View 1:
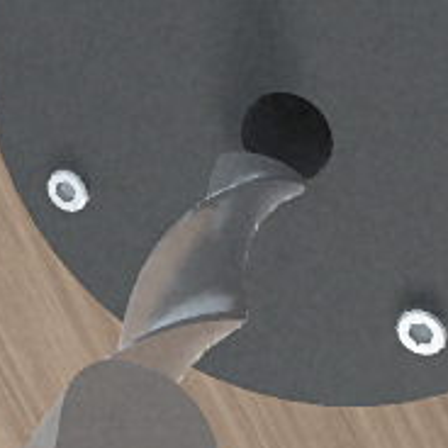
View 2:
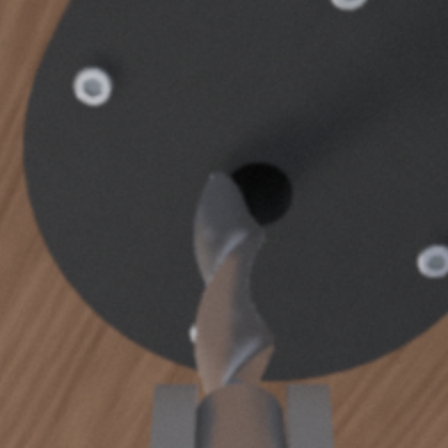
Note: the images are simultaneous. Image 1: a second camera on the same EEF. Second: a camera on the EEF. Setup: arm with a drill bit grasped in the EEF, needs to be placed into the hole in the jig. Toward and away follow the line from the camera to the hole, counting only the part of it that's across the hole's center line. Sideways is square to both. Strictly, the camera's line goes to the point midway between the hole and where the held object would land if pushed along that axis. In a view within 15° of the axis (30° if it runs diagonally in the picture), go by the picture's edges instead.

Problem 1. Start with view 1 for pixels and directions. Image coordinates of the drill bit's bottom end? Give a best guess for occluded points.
(260, 174)
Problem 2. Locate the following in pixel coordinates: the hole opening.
(286, 137)
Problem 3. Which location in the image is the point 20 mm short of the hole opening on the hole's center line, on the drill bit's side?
(215, 225)
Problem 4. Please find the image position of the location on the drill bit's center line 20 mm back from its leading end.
(206, 272)
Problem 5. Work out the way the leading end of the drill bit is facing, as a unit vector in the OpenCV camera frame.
[0.29, -0.28, 0.91]
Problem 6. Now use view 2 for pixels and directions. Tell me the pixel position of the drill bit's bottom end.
(227, 200)
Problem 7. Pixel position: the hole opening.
(258, 194)
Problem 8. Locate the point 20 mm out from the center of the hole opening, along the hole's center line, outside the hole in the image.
(257, 259)
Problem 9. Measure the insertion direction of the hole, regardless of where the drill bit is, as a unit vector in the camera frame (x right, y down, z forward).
[0.02, -0.58, 0.82]
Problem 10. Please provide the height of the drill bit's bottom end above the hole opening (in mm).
1.8 mm
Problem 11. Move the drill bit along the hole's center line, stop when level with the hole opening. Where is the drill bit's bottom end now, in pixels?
(228, 195)
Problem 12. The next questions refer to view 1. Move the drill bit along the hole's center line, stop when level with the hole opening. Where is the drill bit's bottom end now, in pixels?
(266, 167)
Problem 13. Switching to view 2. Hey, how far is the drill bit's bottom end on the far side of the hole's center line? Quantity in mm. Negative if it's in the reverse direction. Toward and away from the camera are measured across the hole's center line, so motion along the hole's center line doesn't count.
0.3
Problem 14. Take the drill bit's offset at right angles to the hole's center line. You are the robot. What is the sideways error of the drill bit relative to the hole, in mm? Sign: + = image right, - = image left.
-4.3 mm
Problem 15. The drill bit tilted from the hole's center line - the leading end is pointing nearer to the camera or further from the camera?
nearer
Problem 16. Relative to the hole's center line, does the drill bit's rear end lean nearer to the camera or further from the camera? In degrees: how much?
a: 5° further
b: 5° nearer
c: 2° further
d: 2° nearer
a
